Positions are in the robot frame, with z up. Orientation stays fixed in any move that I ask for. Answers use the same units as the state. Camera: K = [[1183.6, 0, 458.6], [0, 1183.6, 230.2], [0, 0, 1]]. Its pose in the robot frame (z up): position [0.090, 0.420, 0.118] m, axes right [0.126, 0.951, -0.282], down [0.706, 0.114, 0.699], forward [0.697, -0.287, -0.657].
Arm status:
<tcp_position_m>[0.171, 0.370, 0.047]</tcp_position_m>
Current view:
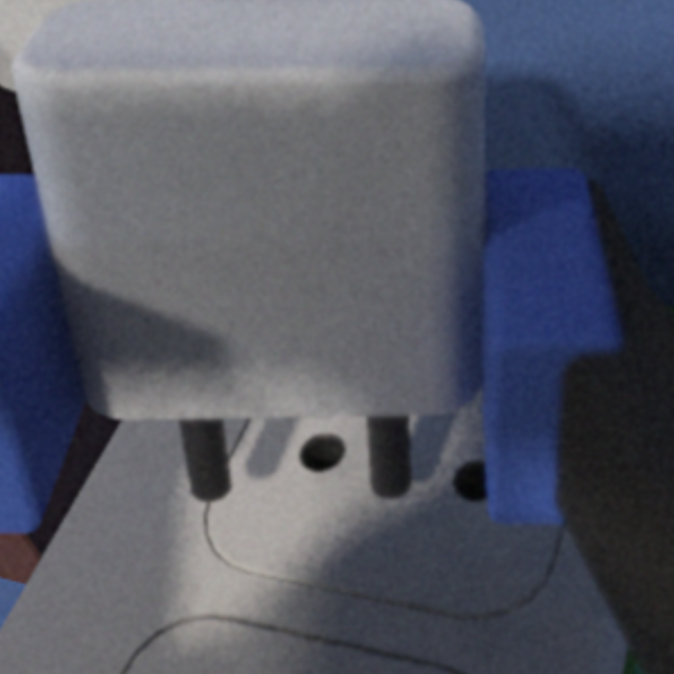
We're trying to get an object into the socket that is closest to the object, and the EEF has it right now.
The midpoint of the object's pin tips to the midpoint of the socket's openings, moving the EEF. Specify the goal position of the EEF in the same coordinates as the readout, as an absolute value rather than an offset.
[0.179, 0.376, 0.037]
